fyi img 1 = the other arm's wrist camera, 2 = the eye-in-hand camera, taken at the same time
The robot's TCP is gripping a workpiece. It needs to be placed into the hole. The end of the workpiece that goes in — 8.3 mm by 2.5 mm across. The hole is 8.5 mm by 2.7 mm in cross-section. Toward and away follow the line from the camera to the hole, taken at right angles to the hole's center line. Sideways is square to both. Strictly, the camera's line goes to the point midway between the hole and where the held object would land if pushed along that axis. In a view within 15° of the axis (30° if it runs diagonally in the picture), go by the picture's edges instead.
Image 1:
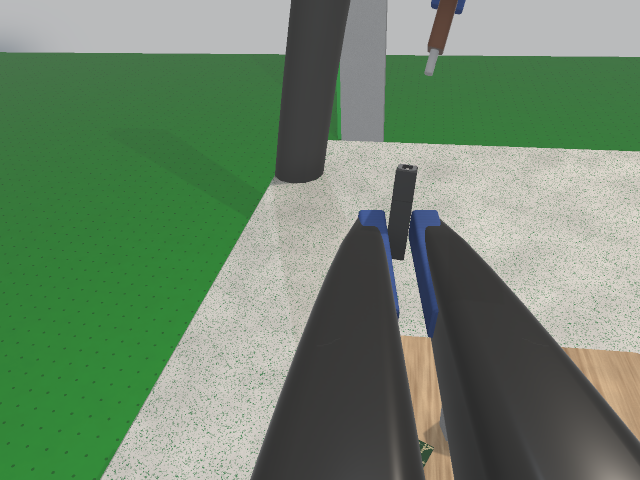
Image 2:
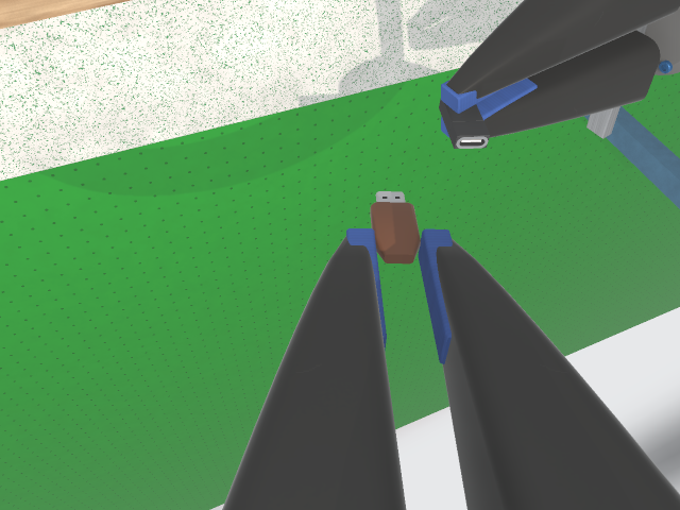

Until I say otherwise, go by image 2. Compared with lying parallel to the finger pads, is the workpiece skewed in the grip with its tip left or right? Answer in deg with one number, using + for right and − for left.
1
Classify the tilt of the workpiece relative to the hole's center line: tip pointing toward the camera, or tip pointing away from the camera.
away
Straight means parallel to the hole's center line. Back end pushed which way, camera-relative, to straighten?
Away from the camera.
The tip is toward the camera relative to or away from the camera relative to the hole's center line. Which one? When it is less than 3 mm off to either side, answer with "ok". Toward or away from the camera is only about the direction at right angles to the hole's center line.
toward
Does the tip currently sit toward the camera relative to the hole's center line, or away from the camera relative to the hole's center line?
toward
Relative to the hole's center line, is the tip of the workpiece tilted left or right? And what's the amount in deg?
right, 2°
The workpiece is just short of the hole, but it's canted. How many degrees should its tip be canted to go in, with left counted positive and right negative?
+2°
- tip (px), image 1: [428, 74]
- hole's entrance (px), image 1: [407, 167]
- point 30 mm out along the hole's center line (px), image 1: [424, 47]
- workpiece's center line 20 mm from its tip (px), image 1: [447, 6]
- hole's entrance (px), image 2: [472, 142]
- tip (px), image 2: [389, 194]
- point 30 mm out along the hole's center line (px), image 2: [498, 206]
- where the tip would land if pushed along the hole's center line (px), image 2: [377, 141]
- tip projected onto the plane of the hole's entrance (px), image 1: [416, 154]
